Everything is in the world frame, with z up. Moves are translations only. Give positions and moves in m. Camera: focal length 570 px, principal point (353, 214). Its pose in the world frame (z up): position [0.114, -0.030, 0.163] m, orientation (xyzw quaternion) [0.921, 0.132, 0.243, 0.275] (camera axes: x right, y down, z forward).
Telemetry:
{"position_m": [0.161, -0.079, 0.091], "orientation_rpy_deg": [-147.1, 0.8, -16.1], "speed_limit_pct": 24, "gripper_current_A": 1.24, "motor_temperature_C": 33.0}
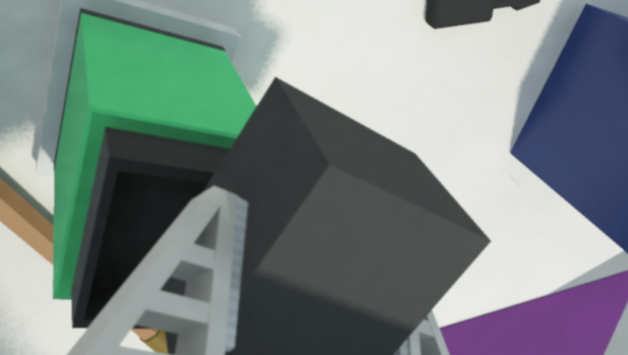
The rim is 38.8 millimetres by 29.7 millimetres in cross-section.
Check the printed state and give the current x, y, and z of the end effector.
[0.161, -0.079, 0.091]
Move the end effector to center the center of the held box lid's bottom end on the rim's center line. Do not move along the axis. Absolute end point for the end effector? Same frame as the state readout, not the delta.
[0.143, -0.095, 0.091]
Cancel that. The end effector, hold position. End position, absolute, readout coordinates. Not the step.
[0.161, -0.079, 0.091]
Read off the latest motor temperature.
33.0 C
